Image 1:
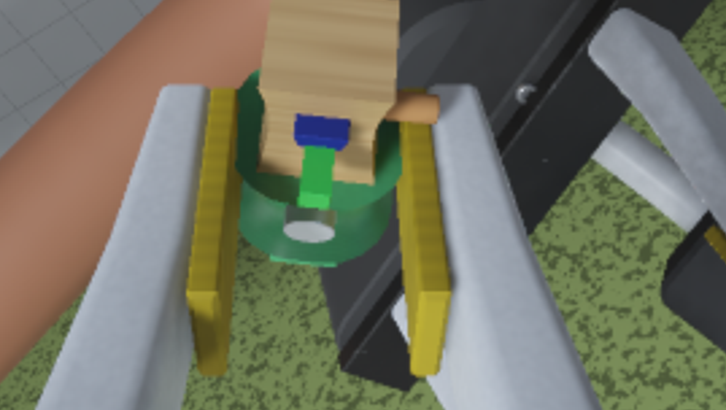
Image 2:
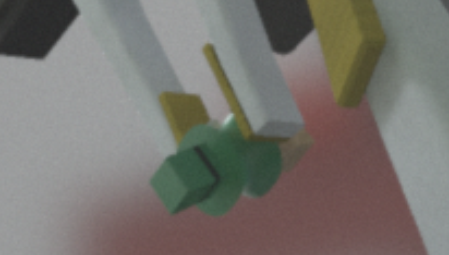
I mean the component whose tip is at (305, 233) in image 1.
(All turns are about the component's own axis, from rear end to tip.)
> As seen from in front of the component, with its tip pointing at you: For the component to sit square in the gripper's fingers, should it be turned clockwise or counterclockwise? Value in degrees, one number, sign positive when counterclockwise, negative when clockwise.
-5

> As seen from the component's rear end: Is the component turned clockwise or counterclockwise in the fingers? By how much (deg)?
5° clockwise

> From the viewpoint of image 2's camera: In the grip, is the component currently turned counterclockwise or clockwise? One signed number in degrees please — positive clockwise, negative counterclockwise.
-5

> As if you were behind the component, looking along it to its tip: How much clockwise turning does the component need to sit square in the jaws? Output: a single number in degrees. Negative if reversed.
-5
